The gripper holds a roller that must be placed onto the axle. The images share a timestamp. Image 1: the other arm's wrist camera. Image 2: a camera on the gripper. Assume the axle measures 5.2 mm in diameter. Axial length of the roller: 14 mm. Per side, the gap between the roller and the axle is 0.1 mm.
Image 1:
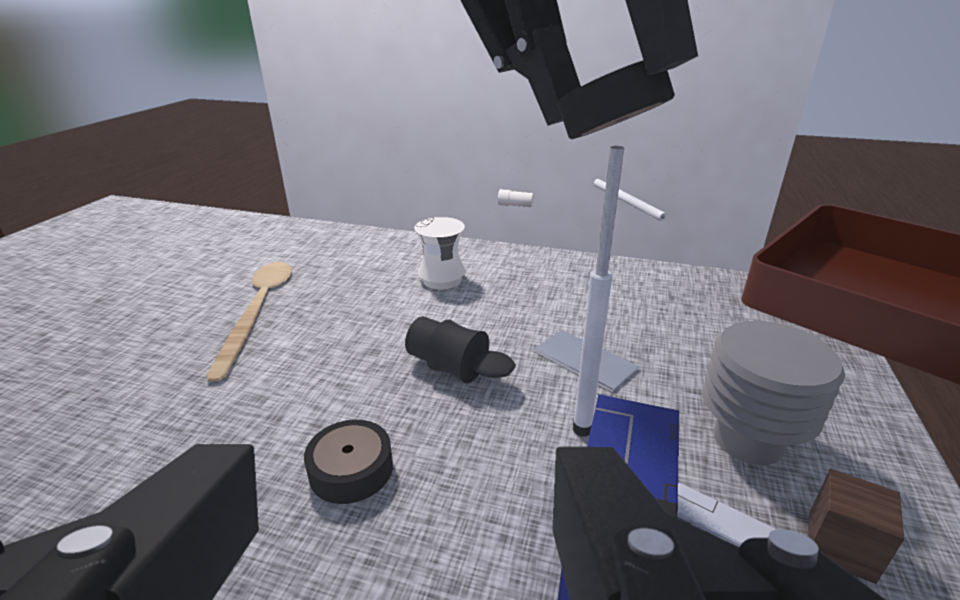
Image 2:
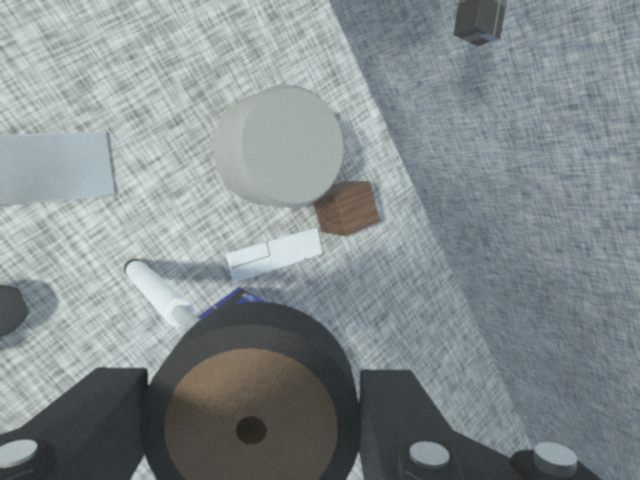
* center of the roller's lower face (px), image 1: [620, 119]
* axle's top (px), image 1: [617, 147]
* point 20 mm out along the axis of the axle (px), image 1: [624, 90]
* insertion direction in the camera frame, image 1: [0.01, 0.86, 0.51]
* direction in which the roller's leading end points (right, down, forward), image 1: [0.35, 0.92, 0.16]
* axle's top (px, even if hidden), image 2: [238, 369]
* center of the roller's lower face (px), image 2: [259, 391]
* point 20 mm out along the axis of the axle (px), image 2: [276, 406]
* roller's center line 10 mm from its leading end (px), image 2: [254, 418]
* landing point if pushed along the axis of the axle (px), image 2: [241, 374]
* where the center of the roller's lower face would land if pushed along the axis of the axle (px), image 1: [617, 148]
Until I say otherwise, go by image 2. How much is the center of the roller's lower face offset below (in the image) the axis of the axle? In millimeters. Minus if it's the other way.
1.2
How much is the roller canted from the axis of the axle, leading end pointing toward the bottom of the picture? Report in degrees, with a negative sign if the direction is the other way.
-2.5
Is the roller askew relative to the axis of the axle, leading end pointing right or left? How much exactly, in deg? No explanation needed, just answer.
28.7 degrees right
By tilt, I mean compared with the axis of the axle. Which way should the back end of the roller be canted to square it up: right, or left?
It should be canted right.
